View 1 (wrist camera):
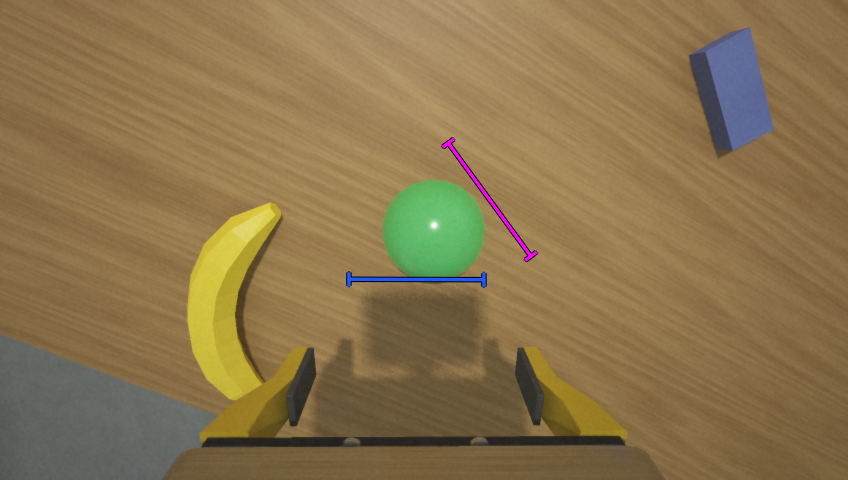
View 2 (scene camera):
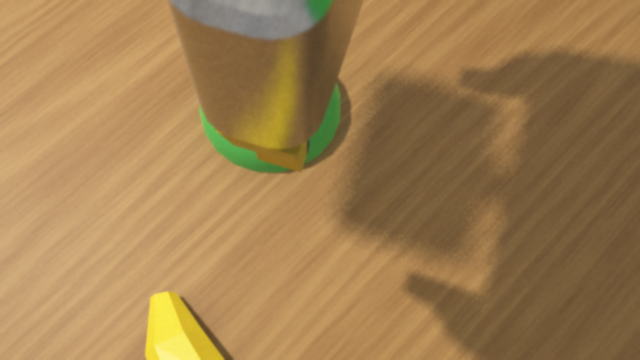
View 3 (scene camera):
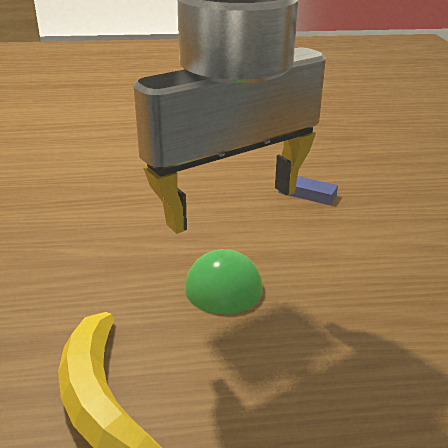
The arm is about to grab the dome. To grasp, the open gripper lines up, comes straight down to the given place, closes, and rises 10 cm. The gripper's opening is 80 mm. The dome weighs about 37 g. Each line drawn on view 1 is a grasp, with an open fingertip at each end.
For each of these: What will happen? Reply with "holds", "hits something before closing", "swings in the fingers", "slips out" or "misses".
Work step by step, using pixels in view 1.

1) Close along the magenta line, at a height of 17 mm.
Open fingertips: (448, 143) and (530, 256)
Way in: clear.
Between the pads: nothing. They close 5 mm to the side of it.
Answer: misses
